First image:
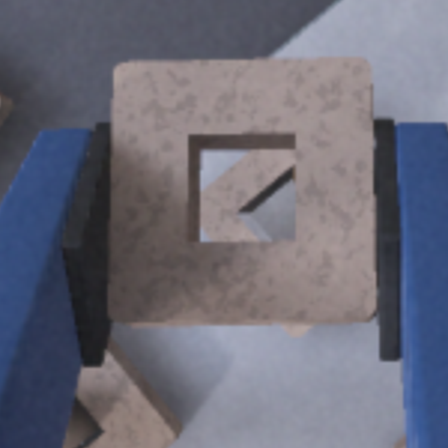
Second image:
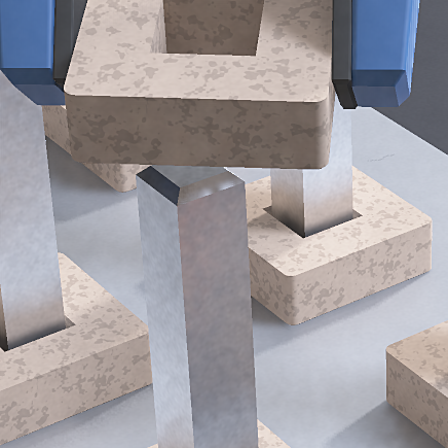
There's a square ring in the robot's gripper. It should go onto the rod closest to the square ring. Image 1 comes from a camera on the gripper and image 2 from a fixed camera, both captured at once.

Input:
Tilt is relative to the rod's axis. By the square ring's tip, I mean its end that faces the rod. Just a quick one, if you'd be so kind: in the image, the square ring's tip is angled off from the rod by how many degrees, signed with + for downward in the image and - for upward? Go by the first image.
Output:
+8°

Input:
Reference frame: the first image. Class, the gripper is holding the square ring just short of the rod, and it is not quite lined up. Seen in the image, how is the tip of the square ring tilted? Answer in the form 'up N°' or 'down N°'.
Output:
down 8°

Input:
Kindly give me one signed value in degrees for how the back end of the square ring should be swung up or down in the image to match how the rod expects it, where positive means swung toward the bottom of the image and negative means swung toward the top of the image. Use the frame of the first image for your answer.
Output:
+8°

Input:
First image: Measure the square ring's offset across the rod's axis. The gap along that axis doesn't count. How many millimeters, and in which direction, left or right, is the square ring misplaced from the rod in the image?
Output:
3.7 mm, left

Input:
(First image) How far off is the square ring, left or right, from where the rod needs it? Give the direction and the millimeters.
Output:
3.7 mm left

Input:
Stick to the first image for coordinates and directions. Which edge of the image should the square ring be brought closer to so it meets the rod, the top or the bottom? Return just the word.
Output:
bottom

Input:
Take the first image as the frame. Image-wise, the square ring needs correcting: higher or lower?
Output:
Lower

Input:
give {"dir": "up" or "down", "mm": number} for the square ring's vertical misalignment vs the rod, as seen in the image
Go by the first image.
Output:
{"dir": "up", "mm": 2.1}
